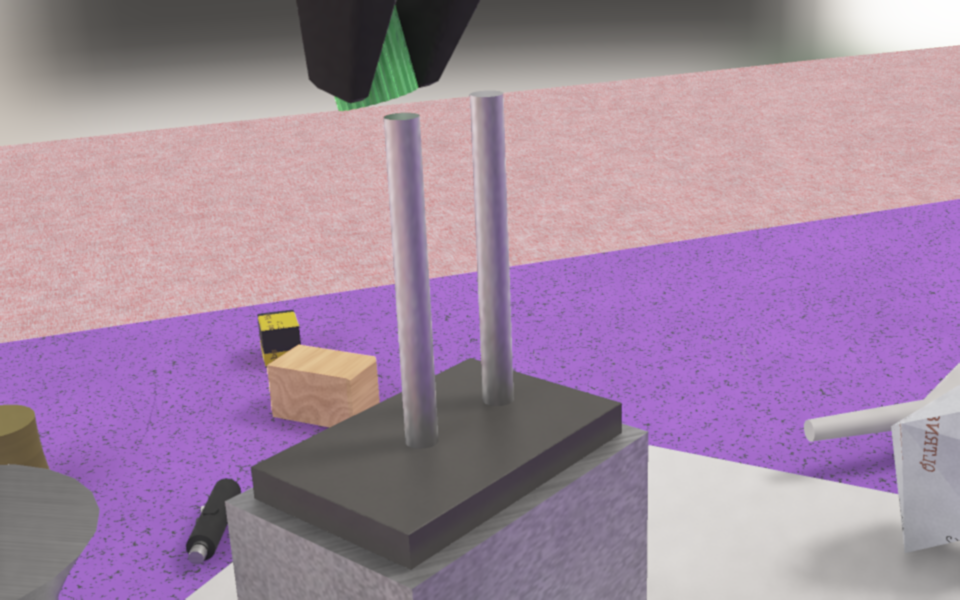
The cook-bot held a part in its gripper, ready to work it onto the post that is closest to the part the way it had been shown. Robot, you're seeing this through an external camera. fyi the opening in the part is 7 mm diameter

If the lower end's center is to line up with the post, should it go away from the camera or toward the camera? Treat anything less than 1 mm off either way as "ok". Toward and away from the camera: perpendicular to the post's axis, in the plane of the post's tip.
Toward
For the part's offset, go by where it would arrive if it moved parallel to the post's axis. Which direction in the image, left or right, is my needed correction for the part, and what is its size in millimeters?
Right, 4 mm
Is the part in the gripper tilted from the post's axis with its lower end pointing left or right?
Right
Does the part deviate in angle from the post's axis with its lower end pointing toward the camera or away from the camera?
Toward
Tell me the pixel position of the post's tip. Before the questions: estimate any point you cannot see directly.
(401, 116)
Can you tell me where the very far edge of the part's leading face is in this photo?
(378, 95)
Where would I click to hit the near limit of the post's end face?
(402, 120)
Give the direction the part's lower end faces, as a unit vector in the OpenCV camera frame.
[0.26, 0.93, 0.28]
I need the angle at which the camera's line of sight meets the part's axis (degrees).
84°
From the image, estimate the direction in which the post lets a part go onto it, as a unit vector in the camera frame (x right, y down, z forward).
[0.04, 0.94, 0.35]
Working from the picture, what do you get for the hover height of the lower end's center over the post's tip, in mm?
3 mm
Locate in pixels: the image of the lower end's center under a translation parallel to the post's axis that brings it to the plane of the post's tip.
(379, 113)
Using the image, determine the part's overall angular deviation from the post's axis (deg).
13°
